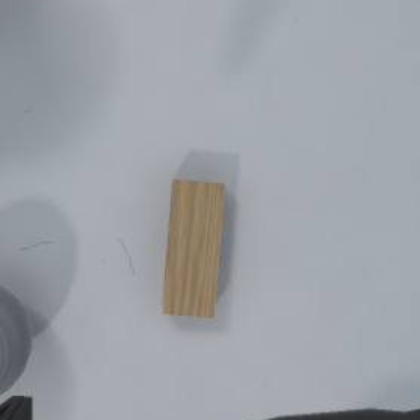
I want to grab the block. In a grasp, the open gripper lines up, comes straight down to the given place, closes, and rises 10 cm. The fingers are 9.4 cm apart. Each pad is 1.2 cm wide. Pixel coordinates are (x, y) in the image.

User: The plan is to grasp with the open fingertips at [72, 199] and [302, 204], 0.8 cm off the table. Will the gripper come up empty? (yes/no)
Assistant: no
